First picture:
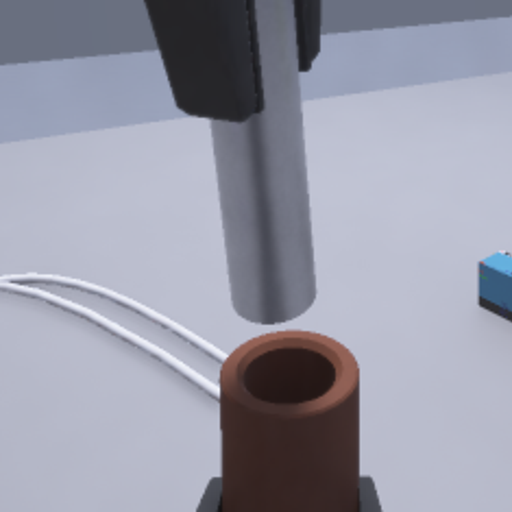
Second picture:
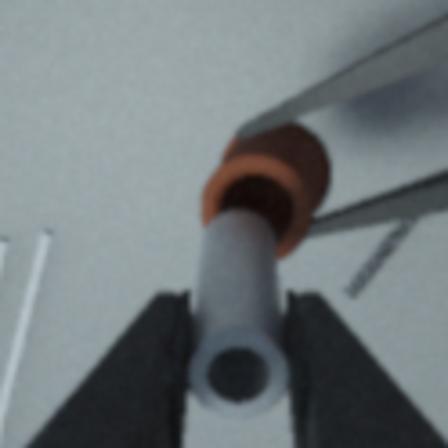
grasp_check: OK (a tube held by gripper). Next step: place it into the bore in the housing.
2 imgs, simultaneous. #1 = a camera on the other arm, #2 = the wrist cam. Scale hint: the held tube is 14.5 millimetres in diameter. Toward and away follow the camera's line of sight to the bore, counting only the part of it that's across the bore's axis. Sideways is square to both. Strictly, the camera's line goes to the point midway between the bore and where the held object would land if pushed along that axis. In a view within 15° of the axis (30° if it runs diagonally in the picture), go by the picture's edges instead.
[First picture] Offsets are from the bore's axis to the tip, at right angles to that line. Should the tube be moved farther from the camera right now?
No

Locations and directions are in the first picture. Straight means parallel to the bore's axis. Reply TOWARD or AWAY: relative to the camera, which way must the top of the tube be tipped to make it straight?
AWAY

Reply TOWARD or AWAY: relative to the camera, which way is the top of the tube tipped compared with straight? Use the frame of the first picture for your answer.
TOWARD

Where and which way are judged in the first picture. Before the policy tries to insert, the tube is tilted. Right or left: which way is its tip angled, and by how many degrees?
Right, 4.1 degrees

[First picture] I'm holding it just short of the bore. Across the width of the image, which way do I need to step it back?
To the right.

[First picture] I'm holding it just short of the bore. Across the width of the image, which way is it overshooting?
To the left.

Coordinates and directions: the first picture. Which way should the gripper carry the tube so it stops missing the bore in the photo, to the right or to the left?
It should carry it to the right.
